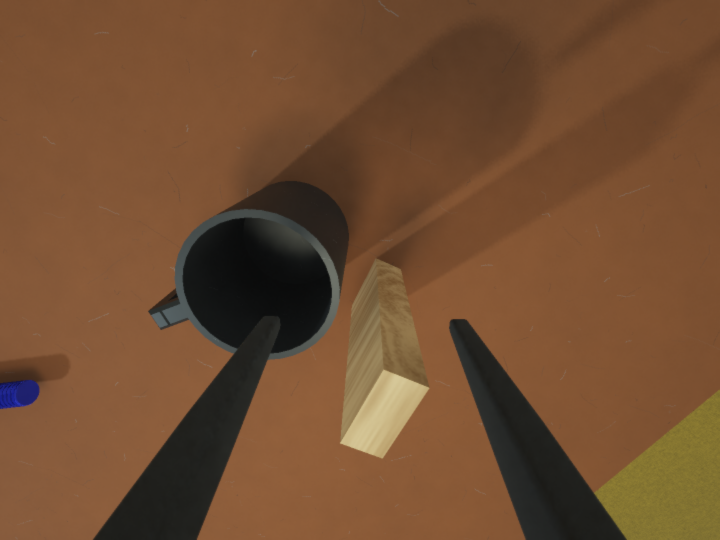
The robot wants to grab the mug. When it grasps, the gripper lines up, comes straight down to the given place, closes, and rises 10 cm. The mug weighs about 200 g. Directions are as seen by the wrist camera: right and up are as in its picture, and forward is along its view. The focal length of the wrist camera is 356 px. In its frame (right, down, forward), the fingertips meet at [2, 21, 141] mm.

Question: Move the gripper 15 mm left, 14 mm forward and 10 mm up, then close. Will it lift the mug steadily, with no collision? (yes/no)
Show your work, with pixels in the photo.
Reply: Open fingertips: [253, 294] and [407, 296]
Their height above the table: 94 mm
Way in: clear.
Between the pads: nothing. They close 6 mm short of it.
Answer: no

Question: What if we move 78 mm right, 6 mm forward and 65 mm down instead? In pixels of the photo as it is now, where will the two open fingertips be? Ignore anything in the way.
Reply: [471, 475] and [634, 479]

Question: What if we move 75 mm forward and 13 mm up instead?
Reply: [307, 282] and [418, 283]

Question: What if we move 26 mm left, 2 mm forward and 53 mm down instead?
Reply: [216, 453] and [382, 457]

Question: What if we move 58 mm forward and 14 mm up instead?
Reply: [303, 281] and [423, 282]
